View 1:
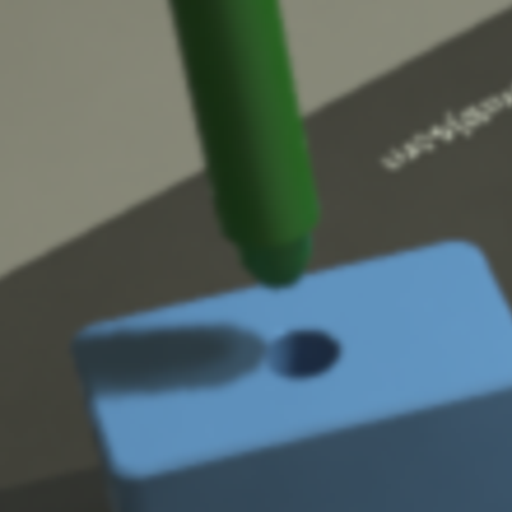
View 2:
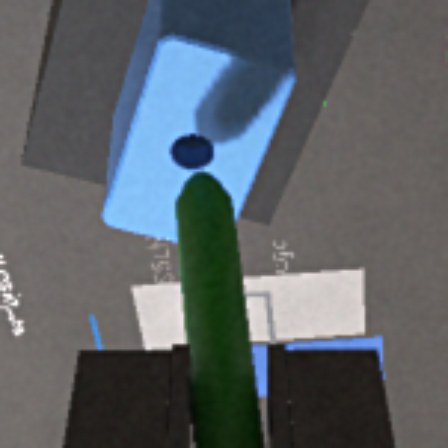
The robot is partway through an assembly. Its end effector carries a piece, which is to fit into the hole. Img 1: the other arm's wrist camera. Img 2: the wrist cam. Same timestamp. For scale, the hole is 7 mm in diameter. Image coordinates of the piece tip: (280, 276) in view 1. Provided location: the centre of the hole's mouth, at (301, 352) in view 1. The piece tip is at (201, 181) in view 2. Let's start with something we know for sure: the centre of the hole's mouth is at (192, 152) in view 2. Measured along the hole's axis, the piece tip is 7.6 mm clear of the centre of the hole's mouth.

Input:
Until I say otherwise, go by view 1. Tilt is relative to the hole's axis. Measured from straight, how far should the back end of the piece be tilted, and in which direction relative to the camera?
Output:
4.2°, toward the camera
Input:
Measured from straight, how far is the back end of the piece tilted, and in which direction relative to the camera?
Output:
4.2°, away from the camera
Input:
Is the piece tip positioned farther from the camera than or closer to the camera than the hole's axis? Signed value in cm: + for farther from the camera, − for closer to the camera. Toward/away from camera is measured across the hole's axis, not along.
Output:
+0.1
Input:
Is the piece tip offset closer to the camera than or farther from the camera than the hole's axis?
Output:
farther
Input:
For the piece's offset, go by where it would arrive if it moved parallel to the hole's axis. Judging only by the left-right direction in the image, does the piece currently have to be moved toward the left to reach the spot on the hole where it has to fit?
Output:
No
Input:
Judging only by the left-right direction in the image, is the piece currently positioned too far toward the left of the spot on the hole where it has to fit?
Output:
Yes
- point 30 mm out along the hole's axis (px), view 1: (253, 61)
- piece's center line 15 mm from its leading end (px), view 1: (249, 124)
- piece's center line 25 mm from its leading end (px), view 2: (213, 292)
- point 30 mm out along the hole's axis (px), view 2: (188, 280)
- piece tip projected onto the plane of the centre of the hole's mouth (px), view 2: (202, 152)
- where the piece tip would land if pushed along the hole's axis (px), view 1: (291, 344)
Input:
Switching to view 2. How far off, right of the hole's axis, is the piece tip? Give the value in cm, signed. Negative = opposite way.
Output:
+0.2
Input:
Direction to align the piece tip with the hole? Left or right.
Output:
left
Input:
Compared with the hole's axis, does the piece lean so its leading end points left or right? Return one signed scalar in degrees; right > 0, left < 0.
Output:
-4.6
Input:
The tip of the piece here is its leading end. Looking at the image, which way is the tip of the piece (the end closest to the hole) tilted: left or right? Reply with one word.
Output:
left
